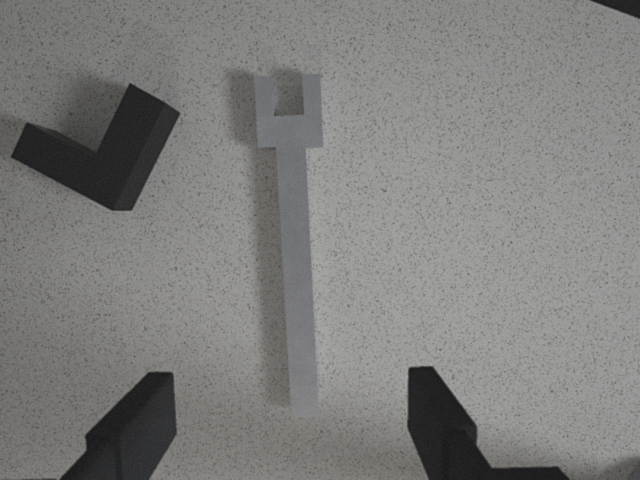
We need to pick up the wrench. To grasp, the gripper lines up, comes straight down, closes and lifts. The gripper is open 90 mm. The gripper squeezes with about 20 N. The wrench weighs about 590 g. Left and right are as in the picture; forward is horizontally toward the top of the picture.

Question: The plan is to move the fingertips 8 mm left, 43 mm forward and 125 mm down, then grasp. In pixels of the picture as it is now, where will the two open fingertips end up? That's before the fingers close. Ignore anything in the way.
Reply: (231, 250) and (352, 248)

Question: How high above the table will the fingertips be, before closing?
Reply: 8 mm

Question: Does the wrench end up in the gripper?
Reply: Yes.

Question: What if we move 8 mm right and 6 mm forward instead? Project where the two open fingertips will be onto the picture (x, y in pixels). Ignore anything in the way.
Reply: (195, 388) and (427, 383)

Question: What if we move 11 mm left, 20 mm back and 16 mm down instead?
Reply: (167, 425) and (371, 421)

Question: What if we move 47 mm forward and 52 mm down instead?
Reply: (212, 261) and (382, 258)

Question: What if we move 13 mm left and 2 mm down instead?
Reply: (144, 400) and (372, 395)

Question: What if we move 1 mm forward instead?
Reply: (175, 401) and (407, 396)

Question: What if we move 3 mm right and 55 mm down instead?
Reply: (221, 345) and (385, 342)
